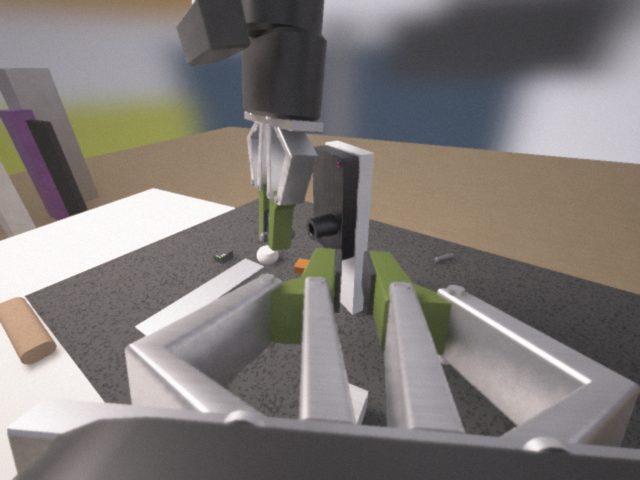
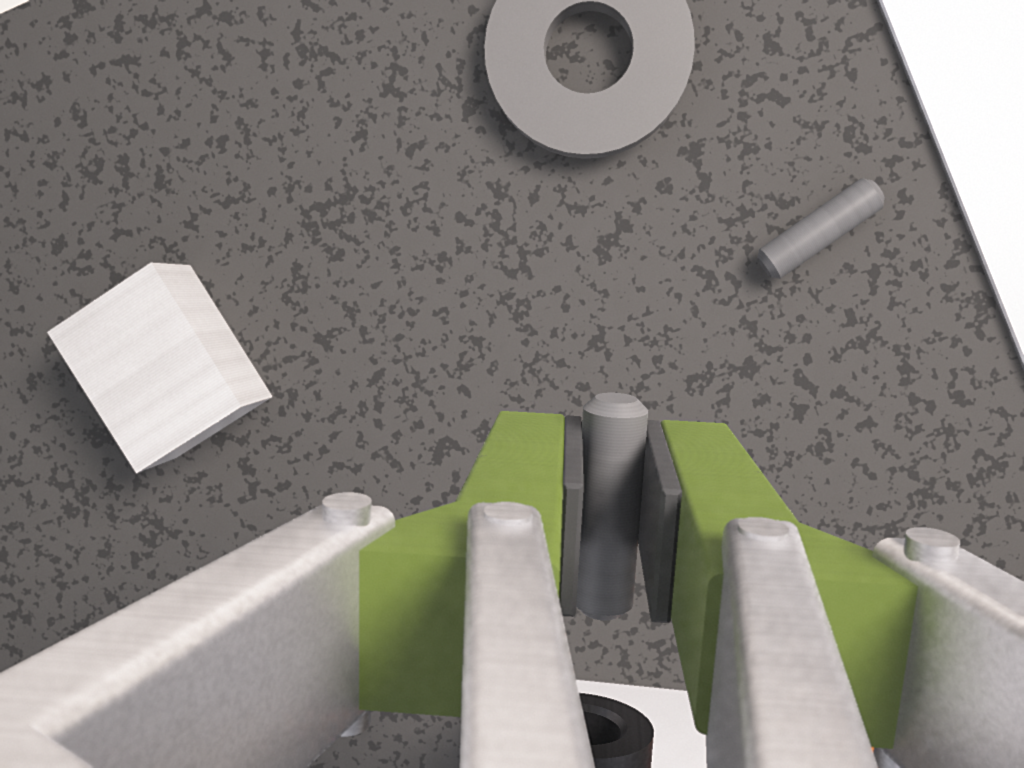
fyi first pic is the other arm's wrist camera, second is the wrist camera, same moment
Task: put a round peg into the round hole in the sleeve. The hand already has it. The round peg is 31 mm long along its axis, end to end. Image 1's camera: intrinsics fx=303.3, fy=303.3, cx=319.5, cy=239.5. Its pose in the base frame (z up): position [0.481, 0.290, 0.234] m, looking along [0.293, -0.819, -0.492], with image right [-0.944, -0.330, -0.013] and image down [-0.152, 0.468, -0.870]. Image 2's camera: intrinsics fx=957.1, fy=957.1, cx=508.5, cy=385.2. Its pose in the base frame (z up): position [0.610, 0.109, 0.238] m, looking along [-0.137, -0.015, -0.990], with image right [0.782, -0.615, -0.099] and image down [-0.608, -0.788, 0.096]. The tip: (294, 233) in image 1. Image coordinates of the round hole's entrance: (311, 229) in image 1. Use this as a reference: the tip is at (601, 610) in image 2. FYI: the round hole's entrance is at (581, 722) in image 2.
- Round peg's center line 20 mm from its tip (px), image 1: (272, 236)
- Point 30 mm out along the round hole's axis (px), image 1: (280, 237)
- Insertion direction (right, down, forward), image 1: [0.88, -0.25, 0.42]
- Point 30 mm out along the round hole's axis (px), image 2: (596, 515)
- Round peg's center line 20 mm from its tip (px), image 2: (610, 475)
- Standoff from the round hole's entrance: 16.4 mm
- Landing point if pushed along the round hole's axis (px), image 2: (593, 722)
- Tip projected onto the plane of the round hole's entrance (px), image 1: (310, 229)

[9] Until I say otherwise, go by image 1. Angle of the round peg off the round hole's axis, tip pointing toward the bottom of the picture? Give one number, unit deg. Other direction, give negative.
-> 7

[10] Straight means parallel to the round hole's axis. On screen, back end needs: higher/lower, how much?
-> Lower, 7°

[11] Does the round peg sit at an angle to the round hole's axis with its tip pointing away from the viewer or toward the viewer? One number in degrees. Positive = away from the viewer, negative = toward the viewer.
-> 5

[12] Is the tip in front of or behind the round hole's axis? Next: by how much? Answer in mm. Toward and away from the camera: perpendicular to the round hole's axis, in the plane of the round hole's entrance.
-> 1.7 mm behind

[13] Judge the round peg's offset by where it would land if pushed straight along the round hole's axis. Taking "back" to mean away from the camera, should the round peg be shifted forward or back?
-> forward

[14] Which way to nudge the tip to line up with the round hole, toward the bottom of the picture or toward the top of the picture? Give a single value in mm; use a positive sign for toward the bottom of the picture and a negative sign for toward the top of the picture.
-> 0.5

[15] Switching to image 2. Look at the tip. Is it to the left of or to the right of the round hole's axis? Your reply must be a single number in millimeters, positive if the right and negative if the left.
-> 1.7

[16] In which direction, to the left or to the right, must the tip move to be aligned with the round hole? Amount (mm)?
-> 1.7 mm left
